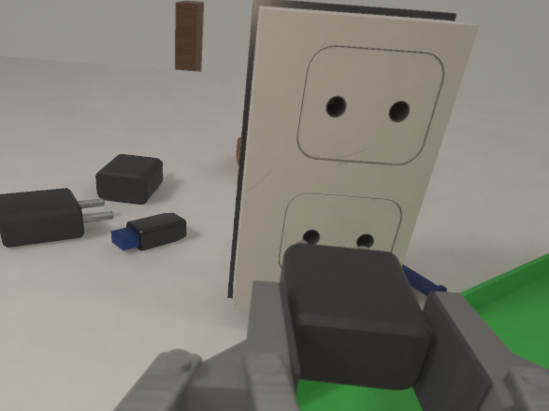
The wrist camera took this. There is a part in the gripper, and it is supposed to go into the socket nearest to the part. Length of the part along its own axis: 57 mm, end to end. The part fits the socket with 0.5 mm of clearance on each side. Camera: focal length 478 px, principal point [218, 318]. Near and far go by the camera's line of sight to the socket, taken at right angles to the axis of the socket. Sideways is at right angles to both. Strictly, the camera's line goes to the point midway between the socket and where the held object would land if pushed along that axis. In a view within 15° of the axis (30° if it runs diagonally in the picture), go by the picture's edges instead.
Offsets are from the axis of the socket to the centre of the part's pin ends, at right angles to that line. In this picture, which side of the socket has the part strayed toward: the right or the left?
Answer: It has strayed toward the left.
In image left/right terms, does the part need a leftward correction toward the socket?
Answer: No
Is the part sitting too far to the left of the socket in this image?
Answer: Yes
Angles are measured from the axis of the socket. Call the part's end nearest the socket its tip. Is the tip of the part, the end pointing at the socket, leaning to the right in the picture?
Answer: Yes
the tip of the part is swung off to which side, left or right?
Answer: right
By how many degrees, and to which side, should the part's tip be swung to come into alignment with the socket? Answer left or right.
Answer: 2.6 degrees, left
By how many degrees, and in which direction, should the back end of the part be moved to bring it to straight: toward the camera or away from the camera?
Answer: 2.7°, away from the camera
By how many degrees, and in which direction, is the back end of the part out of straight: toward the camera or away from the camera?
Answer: 2.7°, toward the camera
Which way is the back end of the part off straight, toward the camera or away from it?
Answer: Toward the camera, by 2.7°.
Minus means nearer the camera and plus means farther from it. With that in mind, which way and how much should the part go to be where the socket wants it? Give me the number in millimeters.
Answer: +6.5 mm
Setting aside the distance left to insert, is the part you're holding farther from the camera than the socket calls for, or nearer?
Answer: Nearer
